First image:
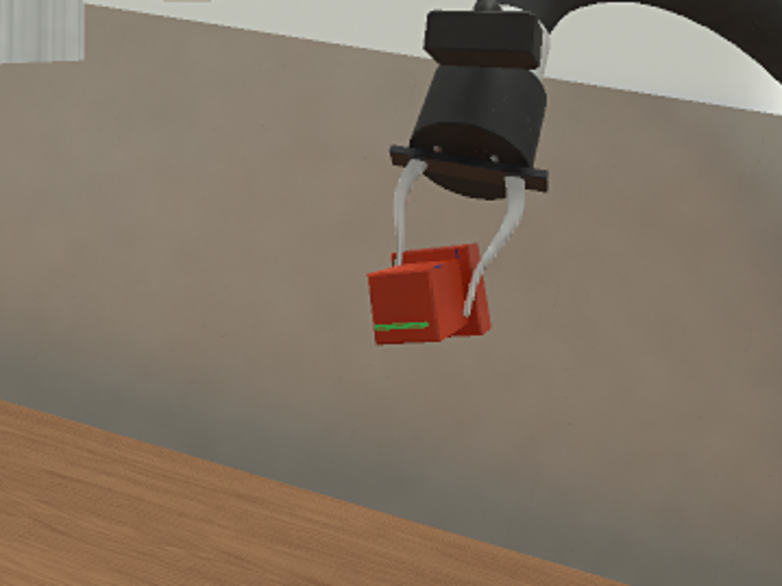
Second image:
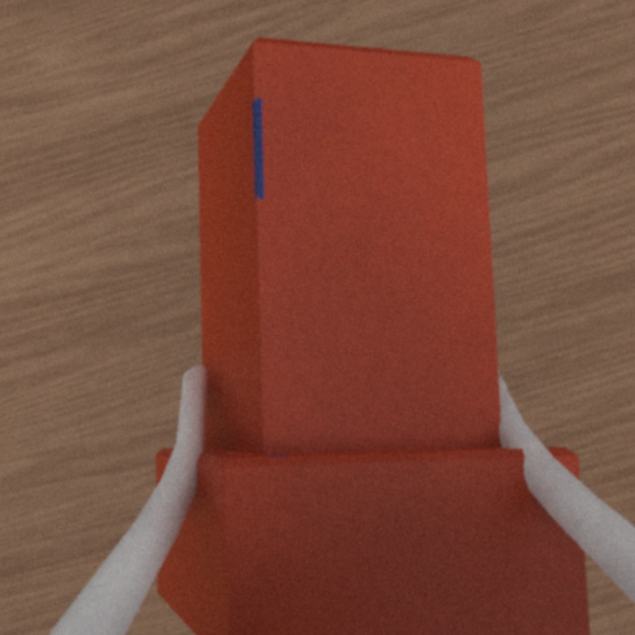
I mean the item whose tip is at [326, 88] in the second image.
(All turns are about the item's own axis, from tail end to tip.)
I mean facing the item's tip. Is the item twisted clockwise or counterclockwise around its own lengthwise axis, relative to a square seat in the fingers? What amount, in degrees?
Counterclockwise, 18°
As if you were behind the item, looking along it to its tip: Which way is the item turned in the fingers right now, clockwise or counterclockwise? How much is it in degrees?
Clockwise, 18°
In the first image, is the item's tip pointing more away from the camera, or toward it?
Toward
